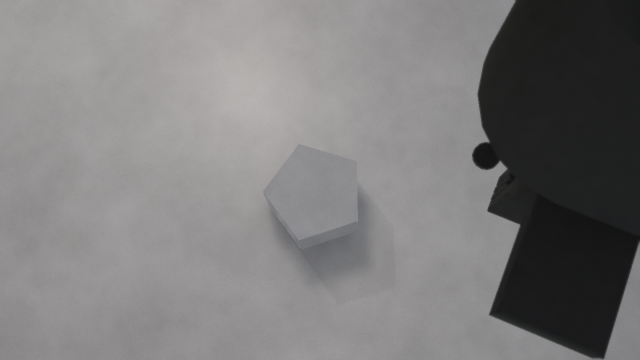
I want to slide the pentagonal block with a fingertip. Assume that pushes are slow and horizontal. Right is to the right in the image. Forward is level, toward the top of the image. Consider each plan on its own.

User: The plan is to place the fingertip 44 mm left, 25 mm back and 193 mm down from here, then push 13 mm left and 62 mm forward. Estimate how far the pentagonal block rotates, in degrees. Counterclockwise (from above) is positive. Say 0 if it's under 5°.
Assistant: 0

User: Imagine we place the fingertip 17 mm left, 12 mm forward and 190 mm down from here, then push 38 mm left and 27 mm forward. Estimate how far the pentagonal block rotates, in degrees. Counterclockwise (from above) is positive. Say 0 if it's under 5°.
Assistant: 0

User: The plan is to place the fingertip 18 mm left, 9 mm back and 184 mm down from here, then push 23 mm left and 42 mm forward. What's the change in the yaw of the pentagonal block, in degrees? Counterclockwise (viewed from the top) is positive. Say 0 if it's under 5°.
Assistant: 14

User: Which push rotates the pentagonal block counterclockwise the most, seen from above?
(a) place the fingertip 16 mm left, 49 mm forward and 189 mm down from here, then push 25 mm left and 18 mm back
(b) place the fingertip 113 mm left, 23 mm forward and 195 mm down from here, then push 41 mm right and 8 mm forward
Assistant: (b)

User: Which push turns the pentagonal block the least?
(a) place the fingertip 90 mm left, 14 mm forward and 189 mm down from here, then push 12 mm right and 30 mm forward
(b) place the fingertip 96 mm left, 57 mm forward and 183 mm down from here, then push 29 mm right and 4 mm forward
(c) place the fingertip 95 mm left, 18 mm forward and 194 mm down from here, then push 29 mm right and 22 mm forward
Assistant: (c)
